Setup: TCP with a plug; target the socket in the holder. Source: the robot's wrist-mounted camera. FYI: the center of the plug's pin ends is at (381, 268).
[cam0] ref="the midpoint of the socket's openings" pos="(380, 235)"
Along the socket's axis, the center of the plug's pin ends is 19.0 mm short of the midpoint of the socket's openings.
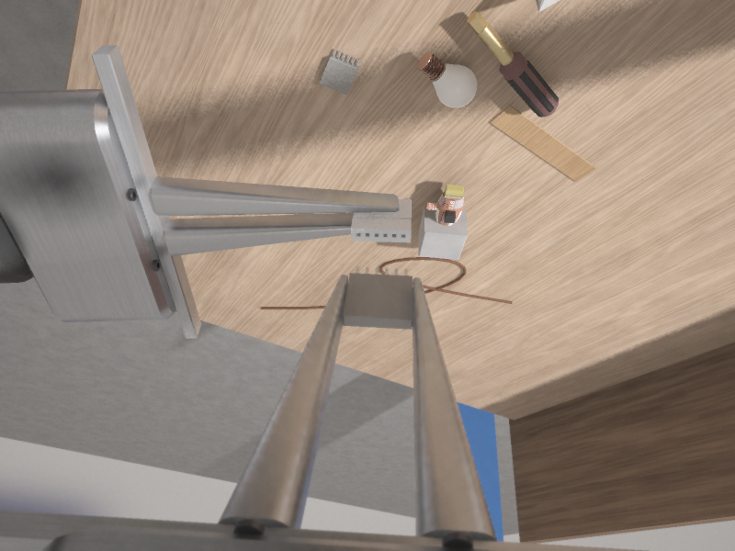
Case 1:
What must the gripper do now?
Swing the plug's back end 3.9 degrees to the far side, pivoting on its tip. Shift the plug 1.3 mm left and 1.0 mm to the near side. Then push it straight in.
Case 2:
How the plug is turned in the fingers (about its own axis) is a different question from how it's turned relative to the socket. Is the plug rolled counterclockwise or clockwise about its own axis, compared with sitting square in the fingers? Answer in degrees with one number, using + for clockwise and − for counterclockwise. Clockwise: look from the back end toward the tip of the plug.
0.8
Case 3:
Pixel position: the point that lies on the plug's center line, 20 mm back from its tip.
(379, 303)
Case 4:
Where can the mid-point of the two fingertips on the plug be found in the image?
(380, 288)
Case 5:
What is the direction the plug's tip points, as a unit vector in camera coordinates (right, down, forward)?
[0.06, -0.58, 0.81]
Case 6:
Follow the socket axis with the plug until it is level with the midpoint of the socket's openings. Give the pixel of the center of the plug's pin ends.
(384, 238)
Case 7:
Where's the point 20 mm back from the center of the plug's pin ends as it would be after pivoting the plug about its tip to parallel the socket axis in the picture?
(379, 306)
